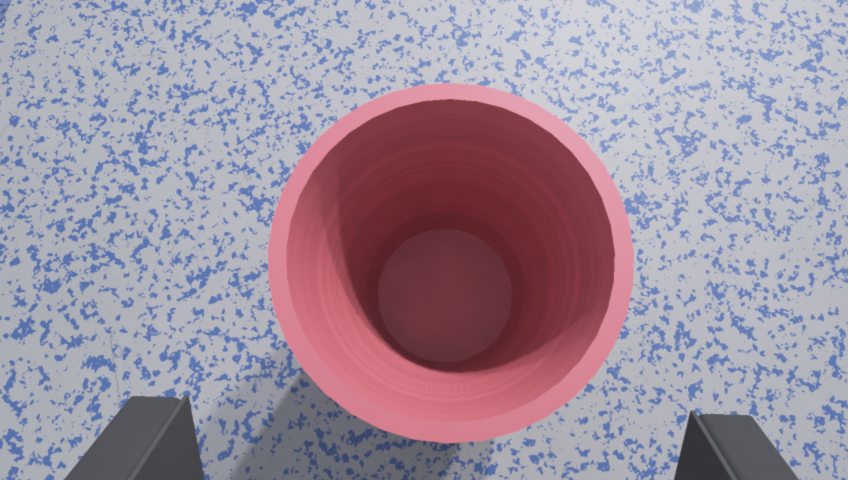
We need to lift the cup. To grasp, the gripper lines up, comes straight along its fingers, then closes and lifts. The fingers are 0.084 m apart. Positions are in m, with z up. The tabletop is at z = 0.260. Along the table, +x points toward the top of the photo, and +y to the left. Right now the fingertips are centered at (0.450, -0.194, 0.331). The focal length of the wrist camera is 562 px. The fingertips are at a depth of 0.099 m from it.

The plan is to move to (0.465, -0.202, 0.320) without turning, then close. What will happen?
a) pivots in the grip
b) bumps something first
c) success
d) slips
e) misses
c

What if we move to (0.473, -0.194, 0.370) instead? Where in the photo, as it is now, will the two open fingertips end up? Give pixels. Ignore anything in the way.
(77, 292) and (801, 310)

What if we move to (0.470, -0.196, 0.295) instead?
(270, 340) and (613, 349)

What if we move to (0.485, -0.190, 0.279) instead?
(270, 287) and (572, 294)
